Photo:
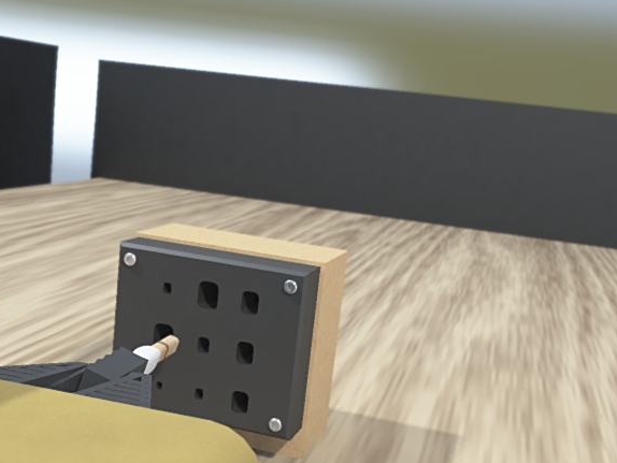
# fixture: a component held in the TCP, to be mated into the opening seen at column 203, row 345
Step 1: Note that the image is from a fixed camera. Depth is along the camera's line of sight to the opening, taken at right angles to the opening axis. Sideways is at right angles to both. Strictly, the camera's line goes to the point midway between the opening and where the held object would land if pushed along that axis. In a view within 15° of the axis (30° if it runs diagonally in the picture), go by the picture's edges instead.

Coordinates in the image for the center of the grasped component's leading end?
[171, 344]
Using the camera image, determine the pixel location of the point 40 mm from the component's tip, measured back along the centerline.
[123, 373]
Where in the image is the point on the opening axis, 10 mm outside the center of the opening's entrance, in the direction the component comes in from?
[192, 352]
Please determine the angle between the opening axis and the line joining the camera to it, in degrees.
27°
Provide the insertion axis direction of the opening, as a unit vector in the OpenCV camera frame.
[0.29, -0.15, 0.94]
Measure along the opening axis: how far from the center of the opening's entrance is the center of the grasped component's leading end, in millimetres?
9.9 mm
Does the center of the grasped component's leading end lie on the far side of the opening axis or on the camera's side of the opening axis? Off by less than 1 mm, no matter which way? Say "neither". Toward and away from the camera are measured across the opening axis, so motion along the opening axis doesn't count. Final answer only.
Far side
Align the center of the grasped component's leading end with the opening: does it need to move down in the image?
Yes
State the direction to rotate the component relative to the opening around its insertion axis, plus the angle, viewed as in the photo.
counterclockwise, 16°
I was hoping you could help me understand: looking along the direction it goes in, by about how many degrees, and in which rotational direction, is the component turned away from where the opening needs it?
16° clockwise
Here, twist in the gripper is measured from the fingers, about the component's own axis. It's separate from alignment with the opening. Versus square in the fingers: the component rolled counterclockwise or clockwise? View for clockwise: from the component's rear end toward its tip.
Clockwise
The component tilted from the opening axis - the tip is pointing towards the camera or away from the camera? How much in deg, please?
Away, 3°
